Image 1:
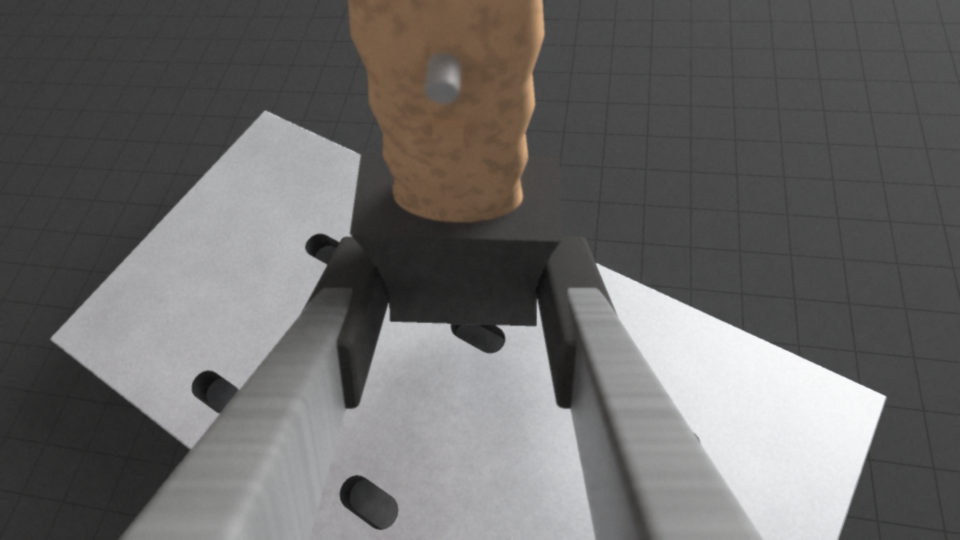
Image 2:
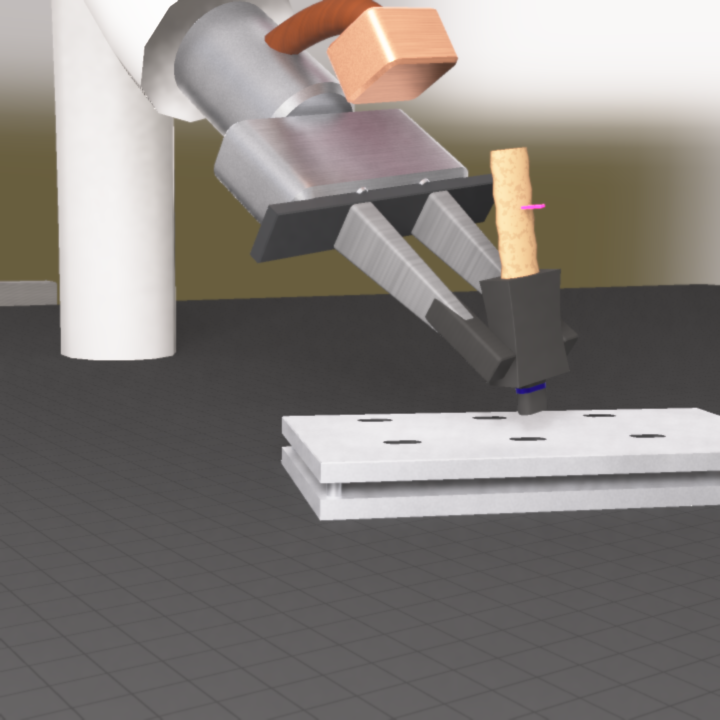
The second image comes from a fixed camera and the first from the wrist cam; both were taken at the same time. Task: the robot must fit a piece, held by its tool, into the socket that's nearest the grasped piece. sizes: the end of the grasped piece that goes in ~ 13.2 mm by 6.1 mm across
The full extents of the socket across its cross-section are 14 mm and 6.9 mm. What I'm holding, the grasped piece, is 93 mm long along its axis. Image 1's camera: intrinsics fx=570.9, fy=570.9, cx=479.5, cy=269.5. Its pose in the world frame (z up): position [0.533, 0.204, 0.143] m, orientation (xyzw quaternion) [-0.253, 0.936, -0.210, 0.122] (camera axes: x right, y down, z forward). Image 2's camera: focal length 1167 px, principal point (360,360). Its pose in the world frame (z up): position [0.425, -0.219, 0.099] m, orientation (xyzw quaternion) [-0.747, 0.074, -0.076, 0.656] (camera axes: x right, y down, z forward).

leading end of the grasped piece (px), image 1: (465,312)
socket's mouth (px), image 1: (477,332)
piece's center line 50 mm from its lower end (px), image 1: (457,192)
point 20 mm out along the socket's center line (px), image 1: (465,296)
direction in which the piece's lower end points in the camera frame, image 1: [0.00, 0.40, 0.92]
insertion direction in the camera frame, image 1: [0.12, 0.46, 0.88]
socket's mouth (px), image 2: (527,439)
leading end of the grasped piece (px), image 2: (533,411)
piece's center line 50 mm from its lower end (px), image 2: (520,272)
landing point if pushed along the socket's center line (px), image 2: (532,438)
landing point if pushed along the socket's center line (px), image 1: (472,328)
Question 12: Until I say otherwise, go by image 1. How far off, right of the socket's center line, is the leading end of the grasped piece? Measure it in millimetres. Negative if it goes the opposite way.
-1.0
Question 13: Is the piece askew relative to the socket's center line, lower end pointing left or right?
left
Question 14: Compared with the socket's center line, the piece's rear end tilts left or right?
right
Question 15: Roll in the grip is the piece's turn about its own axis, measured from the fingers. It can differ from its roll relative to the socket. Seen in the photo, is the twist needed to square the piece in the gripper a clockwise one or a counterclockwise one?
It's a counterclockwise twist.
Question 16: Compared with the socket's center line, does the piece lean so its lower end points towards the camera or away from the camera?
away
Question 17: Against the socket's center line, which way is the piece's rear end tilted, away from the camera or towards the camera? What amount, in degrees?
towards, 5.8 deg
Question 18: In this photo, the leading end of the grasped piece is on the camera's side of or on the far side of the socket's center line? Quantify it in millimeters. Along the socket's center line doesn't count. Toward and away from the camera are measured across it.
far side, 1.3 mm
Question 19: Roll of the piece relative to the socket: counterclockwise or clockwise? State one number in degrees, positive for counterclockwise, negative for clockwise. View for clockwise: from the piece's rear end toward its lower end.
+29.8
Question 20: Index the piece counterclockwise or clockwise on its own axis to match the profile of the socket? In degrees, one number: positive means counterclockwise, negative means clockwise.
-29.8
